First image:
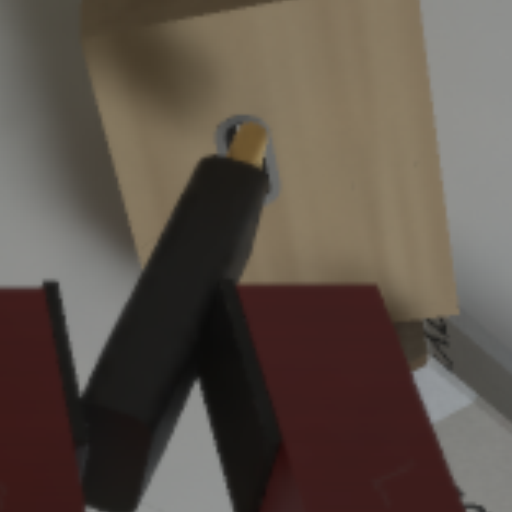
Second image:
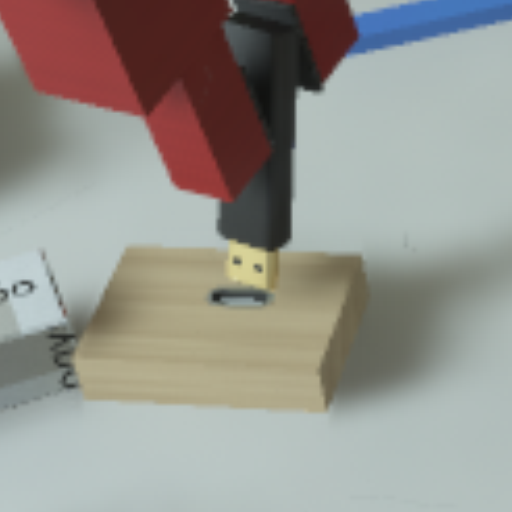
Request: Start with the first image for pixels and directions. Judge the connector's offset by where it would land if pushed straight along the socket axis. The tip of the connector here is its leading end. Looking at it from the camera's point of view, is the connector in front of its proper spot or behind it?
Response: front
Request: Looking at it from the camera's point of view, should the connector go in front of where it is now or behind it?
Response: behind
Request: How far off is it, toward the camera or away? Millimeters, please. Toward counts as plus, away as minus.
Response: +2 mm
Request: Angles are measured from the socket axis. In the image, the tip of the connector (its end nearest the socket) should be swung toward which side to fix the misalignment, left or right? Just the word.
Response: left
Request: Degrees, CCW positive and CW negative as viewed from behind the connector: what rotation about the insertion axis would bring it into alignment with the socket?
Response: 19°
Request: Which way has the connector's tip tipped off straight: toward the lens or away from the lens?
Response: Away from the lens, by 6°.
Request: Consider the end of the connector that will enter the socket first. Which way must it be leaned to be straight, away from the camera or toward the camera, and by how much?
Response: Toward the camera, 6°
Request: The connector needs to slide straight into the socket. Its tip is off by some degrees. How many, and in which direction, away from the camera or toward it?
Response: 6 degrees, away from the camera.
